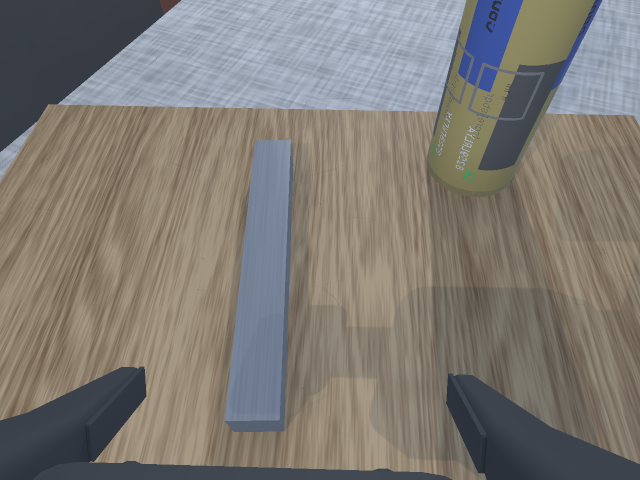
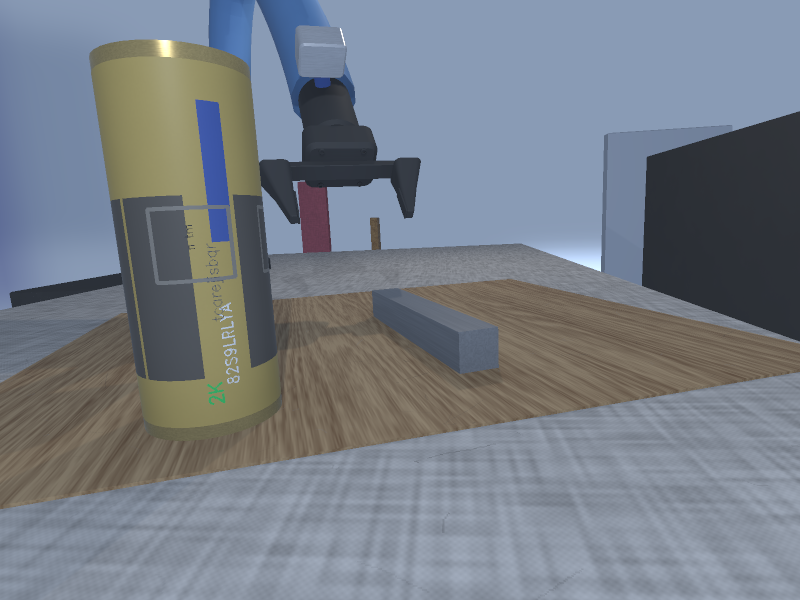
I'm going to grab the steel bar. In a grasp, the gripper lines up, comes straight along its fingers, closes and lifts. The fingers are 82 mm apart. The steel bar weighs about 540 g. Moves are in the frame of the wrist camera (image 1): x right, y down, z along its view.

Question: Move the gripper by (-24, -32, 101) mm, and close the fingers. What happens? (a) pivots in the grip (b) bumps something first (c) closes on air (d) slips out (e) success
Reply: e

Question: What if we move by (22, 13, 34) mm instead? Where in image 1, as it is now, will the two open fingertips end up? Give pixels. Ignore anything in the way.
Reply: (245, 387) and (480, 393)

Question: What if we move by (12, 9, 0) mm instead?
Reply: (191, 414) and (493, 422)
